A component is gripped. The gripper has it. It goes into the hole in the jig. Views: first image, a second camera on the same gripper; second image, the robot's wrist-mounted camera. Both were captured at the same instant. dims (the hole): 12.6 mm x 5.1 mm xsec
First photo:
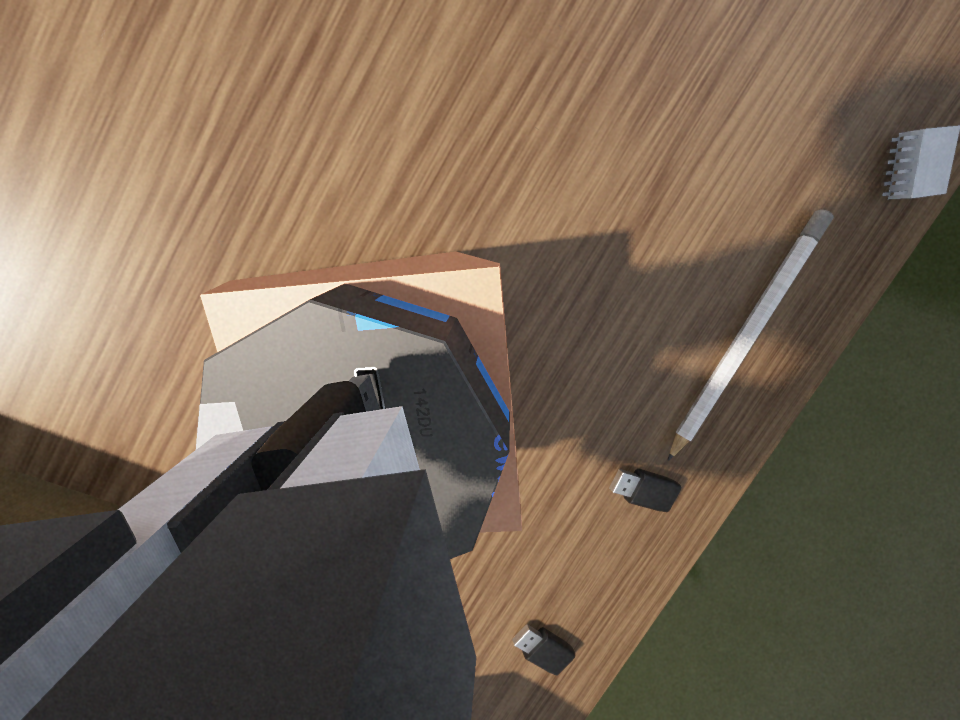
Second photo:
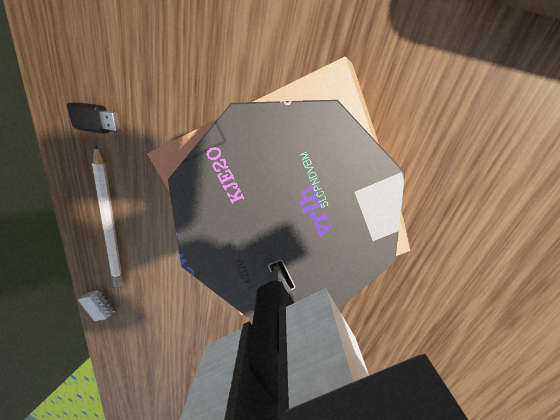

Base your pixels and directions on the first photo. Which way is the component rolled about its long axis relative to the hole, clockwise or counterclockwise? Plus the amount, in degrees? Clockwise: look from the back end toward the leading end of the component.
counterclockwise, 5 deg
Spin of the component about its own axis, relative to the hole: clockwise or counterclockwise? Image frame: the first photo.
counterclockwise
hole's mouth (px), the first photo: [370, 393]
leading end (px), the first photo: [367, 398]
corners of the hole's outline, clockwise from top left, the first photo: [355, 370], [375, 368], [384, 415], [365, 416]
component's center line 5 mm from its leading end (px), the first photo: [360, 407]
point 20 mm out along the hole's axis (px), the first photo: [340, 431]
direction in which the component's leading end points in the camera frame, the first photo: [0.08, -0.33, 0.94]
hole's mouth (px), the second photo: [281, 276]
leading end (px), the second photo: [280, 284]
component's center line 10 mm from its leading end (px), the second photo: [280, 301]
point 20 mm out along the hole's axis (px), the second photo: [282, 311]
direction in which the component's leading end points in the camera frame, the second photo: [0.00, -0.29, 0.96]
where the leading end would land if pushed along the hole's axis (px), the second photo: [280, 278]
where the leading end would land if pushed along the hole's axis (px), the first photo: [372, 391]
